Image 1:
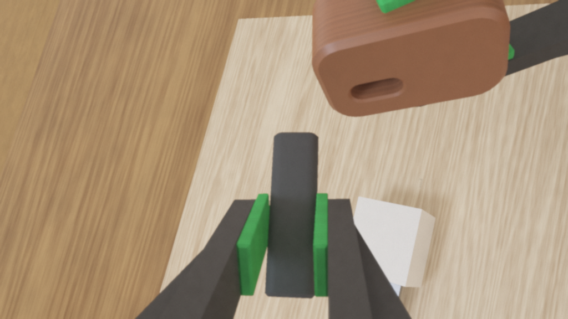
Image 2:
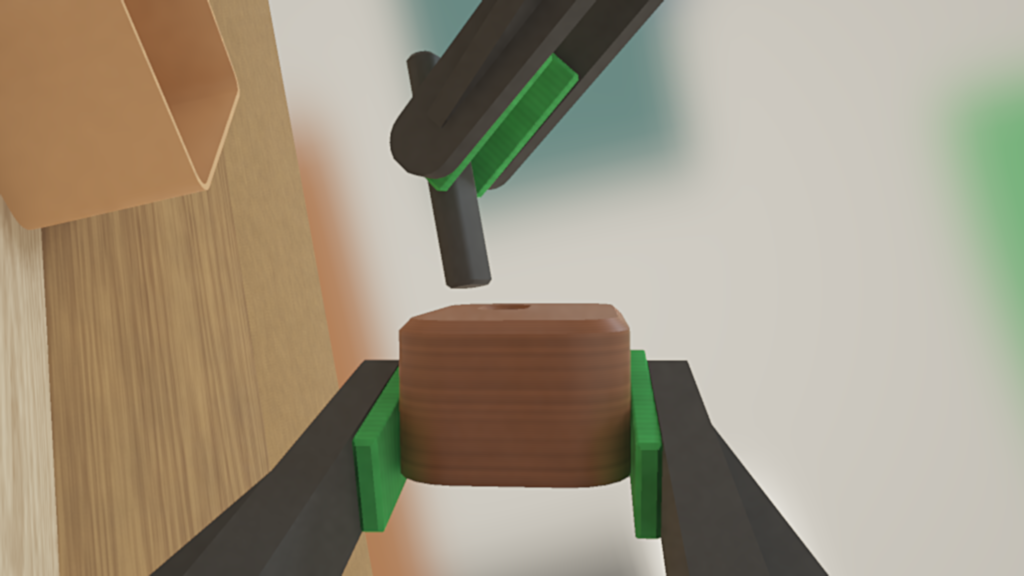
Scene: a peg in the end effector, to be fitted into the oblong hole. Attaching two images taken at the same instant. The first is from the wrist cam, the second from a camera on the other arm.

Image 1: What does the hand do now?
Tilt the peg's back end 11.1° nearer to the camera, pivoting on its tip. Twist it 15.3° anticlockwise, as seen from its back end. Move the peg 18 mm to the right and 12 mm nearer to the camera. Then slide it straight in.
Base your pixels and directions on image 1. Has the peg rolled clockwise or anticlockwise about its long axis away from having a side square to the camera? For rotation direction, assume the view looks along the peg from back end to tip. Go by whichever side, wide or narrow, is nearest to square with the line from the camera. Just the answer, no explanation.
Anticlockwise
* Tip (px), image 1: [296, 135]
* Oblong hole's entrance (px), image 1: [376, 90]
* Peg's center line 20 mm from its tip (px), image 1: [292, 220]
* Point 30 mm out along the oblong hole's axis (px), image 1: [388, 228]
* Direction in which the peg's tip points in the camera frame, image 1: [0.05, -0.94, 0.33]
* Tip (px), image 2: [470, 286]
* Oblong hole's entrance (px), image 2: [505, 306]
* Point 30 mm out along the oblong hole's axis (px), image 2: [502, 68]
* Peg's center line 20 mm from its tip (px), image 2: [447, 159]
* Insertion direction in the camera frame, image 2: [0.01, 1.00, 0.03]
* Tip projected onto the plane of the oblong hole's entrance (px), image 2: [470, 299]
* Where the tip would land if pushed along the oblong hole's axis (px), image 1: [296, 127]
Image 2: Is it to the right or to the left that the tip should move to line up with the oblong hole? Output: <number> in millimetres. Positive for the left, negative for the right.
-5
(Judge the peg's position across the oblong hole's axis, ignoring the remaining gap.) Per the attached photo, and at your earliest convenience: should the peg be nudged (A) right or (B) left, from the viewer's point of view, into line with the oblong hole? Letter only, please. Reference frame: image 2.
A
